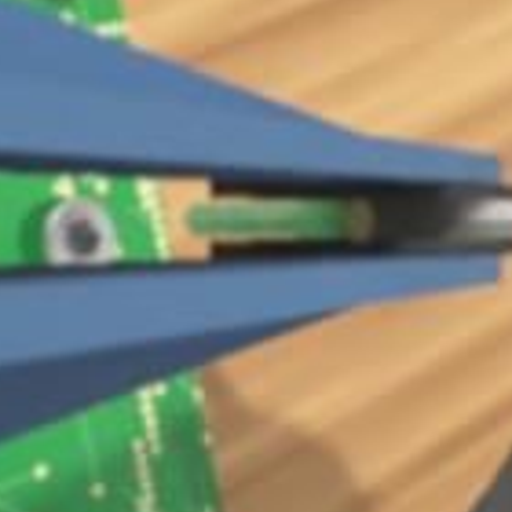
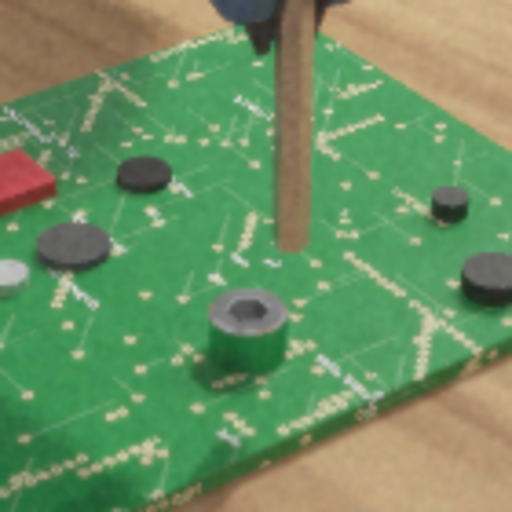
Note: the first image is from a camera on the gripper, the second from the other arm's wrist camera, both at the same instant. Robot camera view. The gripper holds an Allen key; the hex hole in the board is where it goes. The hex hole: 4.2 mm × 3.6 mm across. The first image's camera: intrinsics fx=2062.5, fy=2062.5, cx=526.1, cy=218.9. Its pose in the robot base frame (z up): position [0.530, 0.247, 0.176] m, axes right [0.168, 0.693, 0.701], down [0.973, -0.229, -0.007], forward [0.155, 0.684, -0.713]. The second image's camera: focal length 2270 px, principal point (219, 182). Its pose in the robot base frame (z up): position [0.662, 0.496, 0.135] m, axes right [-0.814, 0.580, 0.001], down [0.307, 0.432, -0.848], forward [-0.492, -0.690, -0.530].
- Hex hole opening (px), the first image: (83, 239)
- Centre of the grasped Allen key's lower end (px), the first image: (197, 219)
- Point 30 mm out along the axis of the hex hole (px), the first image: (278, 239)
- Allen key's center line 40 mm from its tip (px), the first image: (496, 219)
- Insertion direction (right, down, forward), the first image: [-0.70, 0.01, 0.71]
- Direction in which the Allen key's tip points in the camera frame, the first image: [-0.71, 0.00, 0.71]
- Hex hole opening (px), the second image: (248, 308)
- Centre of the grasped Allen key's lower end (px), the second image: (290, 245)
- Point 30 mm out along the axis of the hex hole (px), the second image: (250, 36)
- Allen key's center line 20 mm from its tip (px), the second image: (293, 57)
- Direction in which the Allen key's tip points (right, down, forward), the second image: [0.00, 0.84, 0.54]
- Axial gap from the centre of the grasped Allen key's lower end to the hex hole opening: 0.0104 m
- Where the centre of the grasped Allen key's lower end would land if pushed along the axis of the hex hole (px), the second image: (288, 336)
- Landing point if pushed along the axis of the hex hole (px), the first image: (134, 220)
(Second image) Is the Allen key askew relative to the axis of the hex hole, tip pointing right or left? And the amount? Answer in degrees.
0°
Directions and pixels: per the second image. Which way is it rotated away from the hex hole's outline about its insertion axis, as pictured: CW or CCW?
CW
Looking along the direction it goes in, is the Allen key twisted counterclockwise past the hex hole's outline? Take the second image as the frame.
No.
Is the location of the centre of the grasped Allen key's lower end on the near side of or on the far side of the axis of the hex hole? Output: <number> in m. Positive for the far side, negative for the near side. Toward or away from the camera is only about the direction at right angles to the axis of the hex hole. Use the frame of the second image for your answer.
-0.0045
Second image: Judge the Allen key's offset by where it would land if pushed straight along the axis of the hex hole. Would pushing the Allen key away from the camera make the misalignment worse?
No
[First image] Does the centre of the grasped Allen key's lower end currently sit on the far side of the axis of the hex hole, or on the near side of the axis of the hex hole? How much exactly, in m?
Far side, 0.0057 m
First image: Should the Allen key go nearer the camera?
Yes
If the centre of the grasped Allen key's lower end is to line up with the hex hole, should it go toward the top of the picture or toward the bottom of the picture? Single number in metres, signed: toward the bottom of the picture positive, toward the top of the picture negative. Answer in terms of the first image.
+0.0018
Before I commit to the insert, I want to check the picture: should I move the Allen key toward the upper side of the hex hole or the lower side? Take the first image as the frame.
Move it toward the lower side in the picture.
